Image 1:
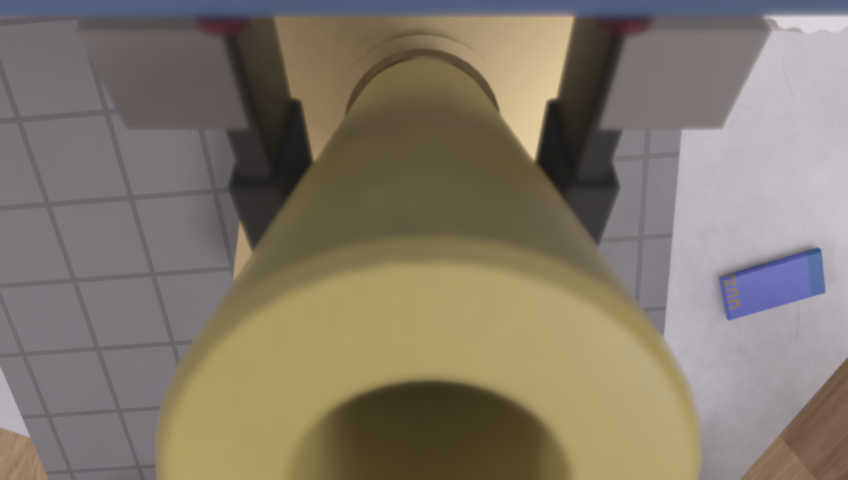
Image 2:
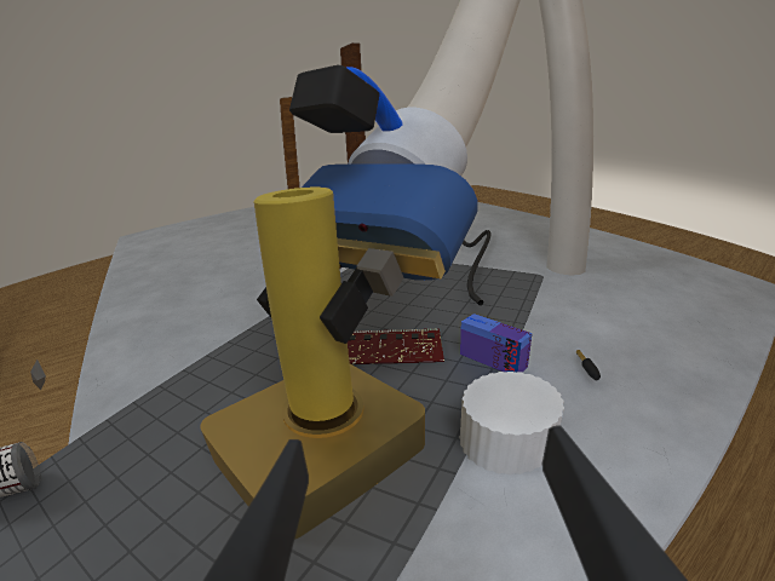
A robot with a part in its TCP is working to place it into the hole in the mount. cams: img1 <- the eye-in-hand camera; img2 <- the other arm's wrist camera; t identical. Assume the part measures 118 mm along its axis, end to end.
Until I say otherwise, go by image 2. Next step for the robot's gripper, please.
It's lined up and straight, so push it straight in.
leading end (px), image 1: [422, 135]
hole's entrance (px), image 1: [422, 131]
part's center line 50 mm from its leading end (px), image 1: [423, 194]
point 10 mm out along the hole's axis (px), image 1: [422, 139]
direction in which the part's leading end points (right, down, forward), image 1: [-0.01, -0.38, 0.93]
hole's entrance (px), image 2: [322, 406]
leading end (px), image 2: [321, 400]
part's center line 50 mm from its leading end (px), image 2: [309, 324]
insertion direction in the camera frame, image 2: [0.05, 0.92, 0.39]
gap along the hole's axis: 0.52 cm
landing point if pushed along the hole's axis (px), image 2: [322, 406]
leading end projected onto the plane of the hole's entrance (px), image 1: [422, 131]
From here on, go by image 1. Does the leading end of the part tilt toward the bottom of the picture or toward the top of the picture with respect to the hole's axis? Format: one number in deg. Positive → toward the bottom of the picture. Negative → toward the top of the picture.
0
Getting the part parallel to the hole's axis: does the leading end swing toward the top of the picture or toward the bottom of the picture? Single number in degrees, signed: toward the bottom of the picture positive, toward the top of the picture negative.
0
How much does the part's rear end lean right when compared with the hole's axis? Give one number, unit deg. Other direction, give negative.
0
